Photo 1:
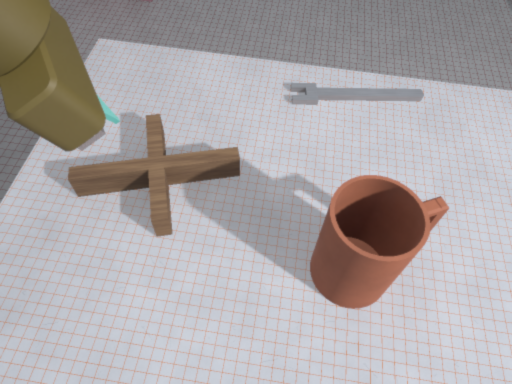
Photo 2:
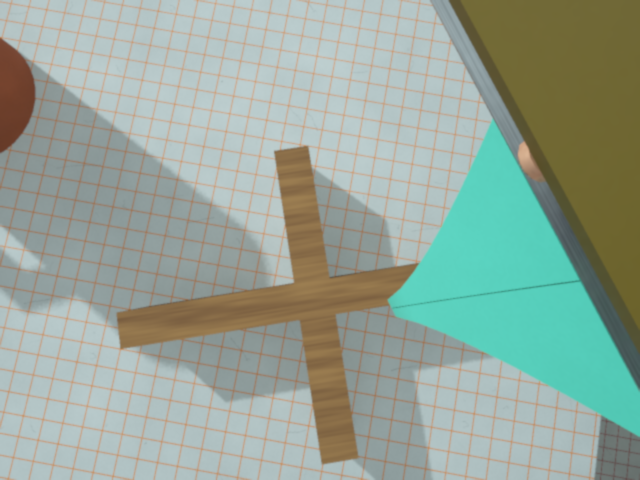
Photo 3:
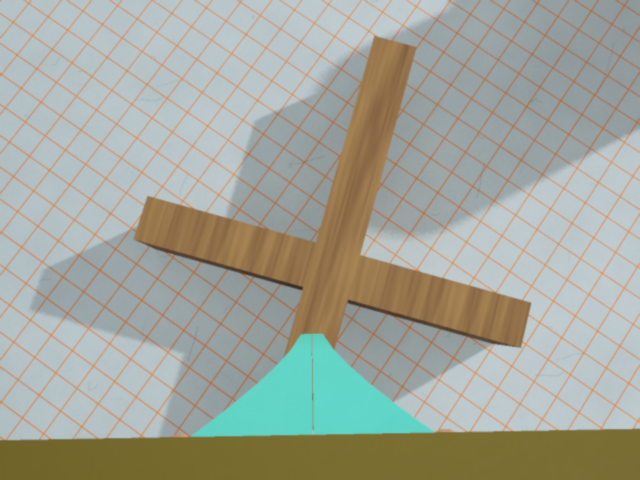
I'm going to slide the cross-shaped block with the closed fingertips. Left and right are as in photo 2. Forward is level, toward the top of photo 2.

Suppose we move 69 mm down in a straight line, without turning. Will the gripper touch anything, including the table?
Yes.
